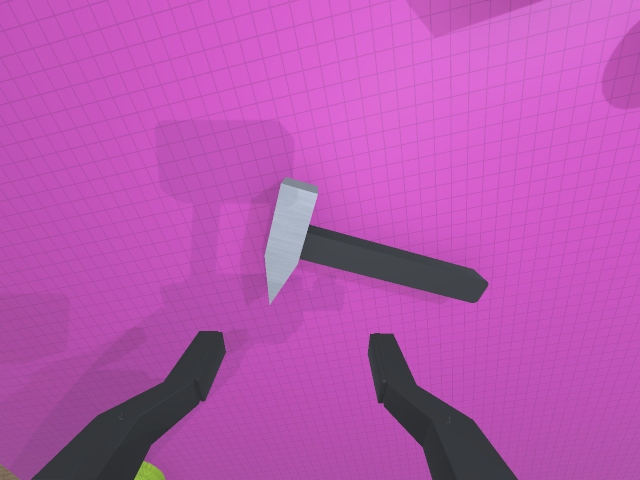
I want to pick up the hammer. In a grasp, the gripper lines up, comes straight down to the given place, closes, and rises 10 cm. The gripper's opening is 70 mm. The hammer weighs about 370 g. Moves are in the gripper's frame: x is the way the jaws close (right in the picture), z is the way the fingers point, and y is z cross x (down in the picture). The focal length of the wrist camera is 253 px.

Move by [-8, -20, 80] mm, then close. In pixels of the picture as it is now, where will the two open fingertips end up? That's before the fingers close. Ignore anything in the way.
[247, 239] and [341, 240]

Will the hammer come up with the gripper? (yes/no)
no
